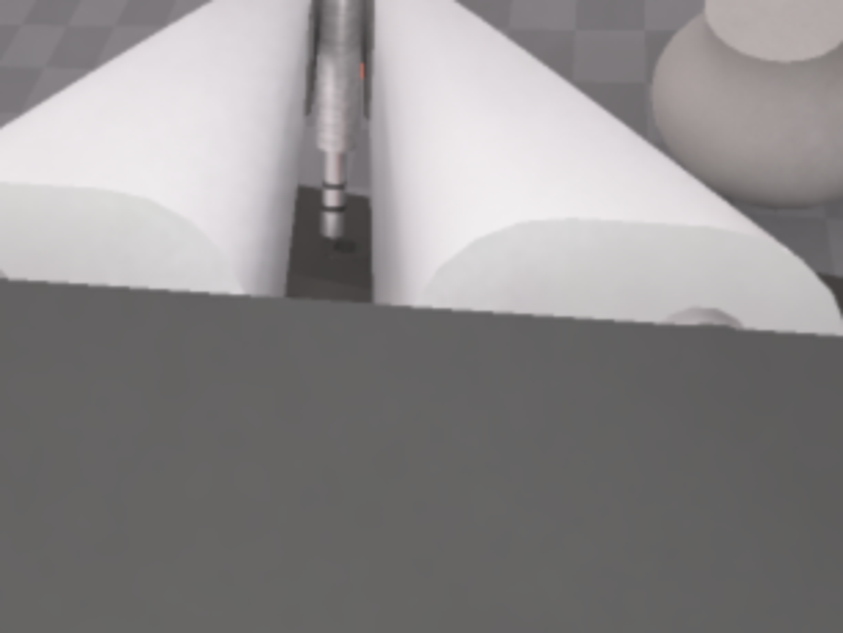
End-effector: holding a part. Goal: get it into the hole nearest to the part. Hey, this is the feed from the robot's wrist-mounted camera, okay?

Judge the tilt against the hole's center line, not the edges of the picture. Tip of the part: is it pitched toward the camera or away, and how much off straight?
Toward, 3°
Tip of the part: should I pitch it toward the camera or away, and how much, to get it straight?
Away, 3°
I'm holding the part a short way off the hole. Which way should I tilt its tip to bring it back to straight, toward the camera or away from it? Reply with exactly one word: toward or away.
away
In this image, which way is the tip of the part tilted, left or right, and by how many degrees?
Left, 3 degrees
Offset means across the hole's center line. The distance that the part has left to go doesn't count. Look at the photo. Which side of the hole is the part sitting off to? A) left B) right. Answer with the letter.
A
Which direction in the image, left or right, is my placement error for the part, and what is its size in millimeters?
Left, 2 mm
